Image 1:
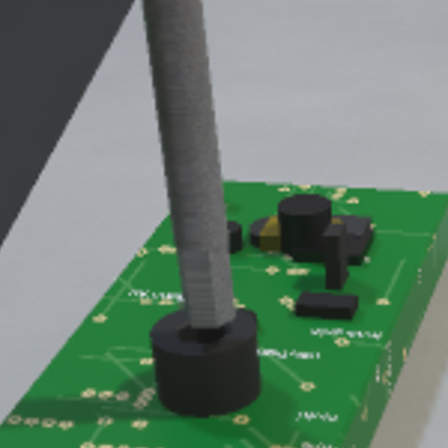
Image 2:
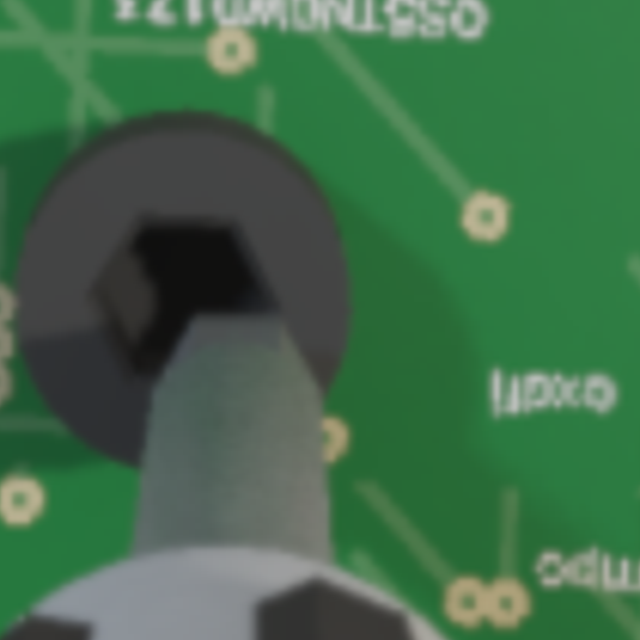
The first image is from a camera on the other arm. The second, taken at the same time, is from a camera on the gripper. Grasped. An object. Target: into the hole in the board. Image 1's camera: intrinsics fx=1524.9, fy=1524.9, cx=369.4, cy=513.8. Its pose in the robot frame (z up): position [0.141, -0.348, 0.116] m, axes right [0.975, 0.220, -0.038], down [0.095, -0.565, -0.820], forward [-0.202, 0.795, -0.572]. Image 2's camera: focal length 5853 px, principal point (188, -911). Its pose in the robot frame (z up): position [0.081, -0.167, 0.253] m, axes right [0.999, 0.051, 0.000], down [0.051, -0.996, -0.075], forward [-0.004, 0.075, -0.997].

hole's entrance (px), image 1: (203, 329)
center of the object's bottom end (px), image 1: (211, 319)
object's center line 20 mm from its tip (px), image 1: (190, 154)
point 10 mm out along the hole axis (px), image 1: (194, 252)
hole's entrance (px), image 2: (182, 303)
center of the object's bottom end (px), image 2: (237, 390)
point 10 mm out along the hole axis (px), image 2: (182, 340)
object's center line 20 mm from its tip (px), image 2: (234, 476)
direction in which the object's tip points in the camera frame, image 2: [0.01, 0.08, 1.00]
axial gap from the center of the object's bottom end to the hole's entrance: 2.9 mm
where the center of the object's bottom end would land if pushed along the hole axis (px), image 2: (236, 379)
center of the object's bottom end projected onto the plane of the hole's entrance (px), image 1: (213, 341)
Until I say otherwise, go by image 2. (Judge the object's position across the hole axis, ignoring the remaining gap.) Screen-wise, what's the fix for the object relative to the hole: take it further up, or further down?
Take it further up on the screen.
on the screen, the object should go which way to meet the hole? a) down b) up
b
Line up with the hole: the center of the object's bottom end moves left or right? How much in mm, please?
2.0 mm left
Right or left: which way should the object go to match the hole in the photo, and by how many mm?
Left, 2.0 mm
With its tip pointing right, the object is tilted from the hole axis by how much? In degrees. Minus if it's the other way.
1
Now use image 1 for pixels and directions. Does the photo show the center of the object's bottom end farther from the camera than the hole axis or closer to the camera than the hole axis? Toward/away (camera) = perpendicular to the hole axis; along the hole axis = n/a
closer
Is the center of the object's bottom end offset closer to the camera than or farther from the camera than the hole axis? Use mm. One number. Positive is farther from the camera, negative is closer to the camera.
-3.3
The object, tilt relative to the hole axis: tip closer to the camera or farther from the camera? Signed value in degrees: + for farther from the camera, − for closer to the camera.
0
